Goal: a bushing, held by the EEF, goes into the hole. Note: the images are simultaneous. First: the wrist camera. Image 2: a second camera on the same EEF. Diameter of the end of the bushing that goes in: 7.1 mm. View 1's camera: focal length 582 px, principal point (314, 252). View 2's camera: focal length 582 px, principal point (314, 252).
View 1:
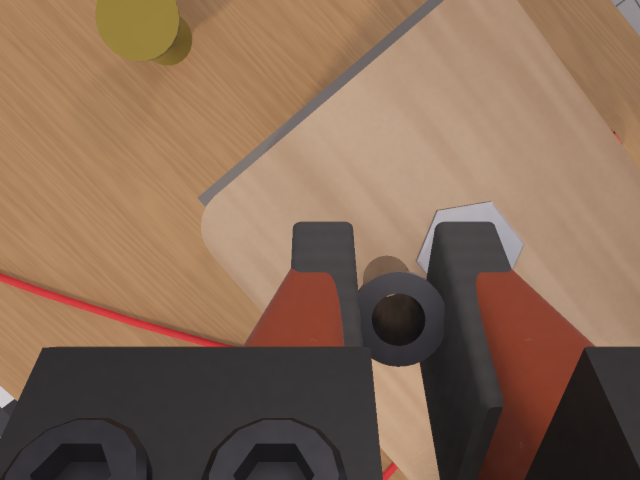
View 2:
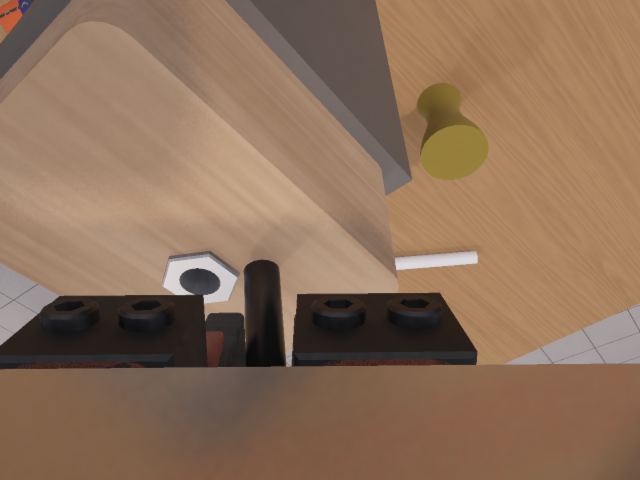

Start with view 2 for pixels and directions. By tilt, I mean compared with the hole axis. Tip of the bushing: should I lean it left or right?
Right.

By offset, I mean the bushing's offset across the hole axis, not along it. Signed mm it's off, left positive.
-11.9 mm

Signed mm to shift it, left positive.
11.9 mm

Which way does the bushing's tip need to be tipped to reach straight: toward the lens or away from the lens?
Away from the lens, by 4°.

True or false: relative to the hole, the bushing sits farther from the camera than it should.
False
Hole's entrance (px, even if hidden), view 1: (471, 253)
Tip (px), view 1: (386, 279)
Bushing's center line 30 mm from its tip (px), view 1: (398, 319)
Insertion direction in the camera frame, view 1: [0.00, -0.18, 0.98]
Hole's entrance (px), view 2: (199, 282)
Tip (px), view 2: (261, 270)
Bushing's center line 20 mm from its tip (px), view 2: (266, 361)
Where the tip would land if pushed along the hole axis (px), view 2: (261, 268)
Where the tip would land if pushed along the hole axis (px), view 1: (386, 278)

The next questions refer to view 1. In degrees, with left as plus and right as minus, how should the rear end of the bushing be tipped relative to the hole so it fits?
-5°

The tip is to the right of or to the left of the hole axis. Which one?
Left

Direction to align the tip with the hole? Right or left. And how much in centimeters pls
Right, 1.28 cm
